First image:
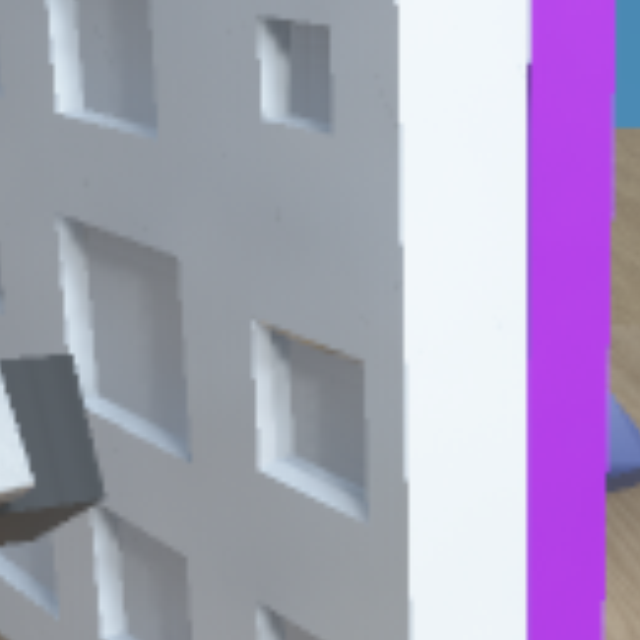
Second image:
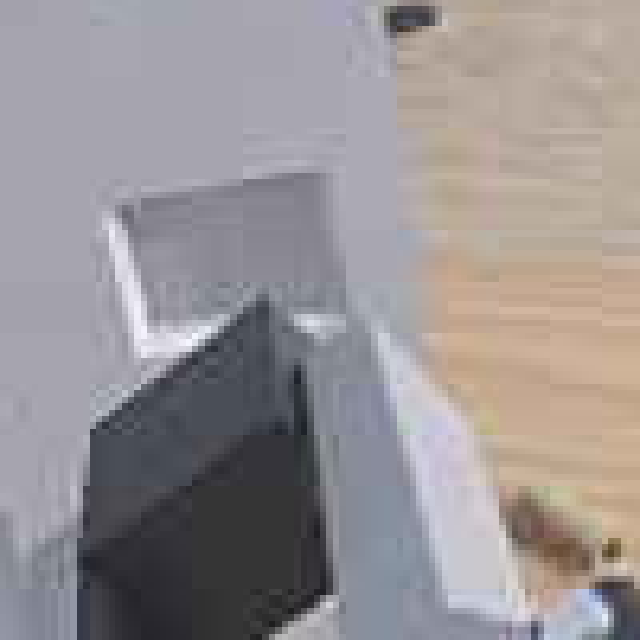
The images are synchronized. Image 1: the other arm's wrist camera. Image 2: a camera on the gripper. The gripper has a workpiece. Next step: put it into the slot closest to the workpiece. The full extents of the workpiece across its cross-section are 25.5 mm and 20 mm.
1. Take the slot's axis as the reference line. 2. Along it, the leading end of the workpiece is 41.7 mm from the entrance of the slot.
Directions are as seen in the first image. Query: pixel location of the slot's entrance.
(308, 418)
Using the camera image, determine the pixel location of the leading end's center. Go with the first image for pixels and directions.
(52, 450)
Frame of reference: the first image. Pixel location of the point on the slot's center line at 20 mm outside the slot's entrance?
(192, 446)
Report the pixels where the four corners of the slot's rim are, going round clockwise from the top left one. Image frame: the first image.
(259, 332), (356, 371), (360, 509), (265, 461)
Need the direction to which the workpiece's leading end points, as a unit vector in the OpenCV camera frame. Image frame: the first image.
[0.81, -0.13, 0.57]
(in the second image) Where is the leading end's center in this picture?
(236, 421)
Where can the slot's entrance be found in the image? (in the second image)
(229, 266)
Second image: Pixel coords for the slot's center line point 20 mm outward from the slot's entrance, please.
(234, 346)
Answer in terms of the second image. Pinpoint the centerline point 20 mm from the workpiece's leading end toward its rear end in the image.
(240, 524)
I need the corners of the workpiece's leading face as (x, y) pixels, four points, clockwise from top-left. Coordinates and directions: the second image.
(91, 427), (268, 293), (381, 416), (207, 537)
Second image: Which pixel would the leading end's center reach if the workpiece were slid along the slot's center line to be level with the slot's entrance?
(224, 239)
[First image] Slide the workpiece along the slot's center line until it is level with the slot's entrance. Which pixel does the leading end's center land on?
(308, 391)
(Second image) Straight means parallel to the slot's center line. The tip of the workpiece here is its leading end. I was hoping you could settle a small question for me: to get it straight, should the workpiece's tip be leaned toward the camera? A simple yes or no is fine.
Yes
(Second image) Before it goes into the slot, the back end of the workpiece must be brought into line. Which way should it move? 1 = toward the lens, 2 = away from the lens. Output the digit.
2
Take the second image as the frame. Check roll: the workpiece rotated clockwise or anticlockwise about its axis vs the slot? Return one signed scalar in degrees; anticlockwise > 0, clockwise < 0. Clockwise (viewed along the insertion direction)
30
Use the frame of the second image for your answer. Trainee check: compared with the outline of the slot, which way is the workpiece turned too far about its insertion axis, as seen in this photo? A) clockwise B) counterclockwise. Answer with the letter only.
B
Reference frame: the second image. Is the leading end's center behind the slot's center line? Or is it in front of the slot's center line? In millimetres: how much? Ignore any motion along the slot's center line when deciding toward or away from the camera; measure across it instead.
In front, 4.3 mm
